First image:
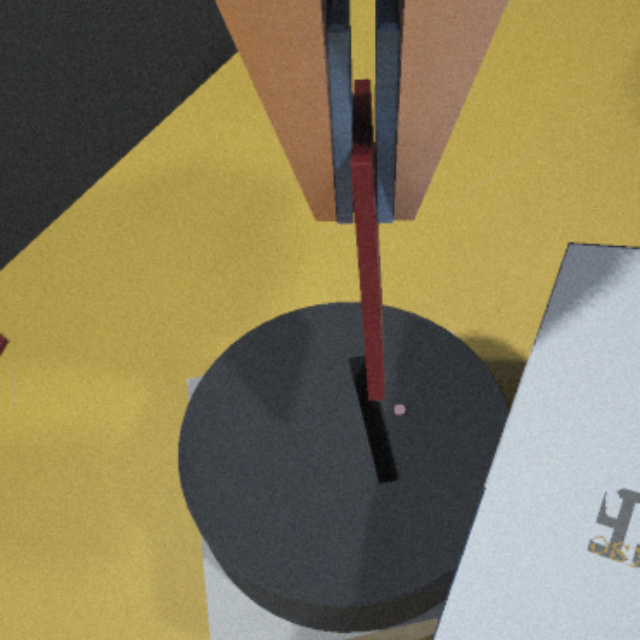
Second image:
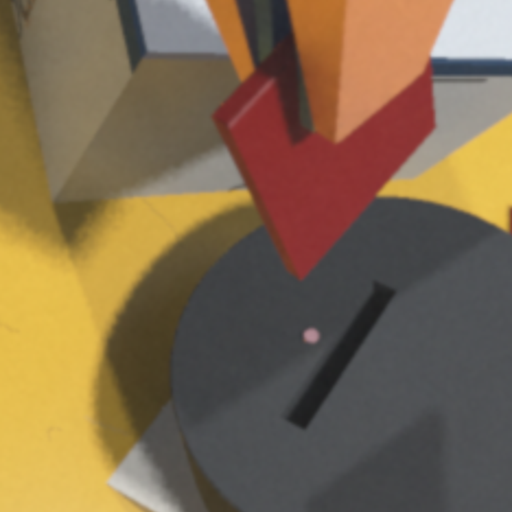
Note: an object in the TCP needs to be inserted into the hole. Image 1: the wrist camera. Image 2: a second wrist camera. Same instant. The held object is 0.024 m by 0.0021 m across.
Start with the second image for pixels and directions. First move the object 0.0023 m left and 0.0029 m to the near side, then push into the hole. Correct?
Not yet. Swing the object's tail end 8° right and 14° to the far side, pivoting on its leading end. Roll it 12° counterclockwise, as seen from its tail end. Then make that move, and slide it straight in.
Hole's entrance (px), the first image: (373, 415)
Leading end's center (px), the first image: (376, 341)
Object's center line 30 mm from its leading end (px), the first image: (362, 133)
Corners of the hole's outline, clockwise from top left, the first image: (348, 358), (368, 354), (402, 479), (379, 484)
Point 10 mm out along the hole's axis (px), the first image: (373, 385)
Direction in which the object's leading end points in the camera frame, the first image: [0.06, 0.75, 0.65]
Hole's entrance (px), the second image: (341, 351)
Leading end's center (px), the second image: (363, 198)
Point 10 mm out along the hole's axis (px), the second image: (341, 309)
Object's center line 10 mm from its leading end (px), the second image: (351, 154)
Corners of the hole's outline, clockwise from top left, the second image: (373, 279), (397, 290), (305, 430), (279, 417)
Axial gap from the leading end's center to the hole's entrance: 0.0280 m
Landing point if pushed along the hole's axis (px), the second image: (358, 333)
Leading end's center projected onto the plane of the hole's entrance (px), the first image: (374, 434)
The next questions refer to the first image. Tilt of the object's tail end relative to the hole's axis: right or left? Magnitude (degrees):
Left, 3°
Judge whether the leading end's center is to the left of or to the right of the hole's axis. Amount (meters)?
Right, 0.0003 m
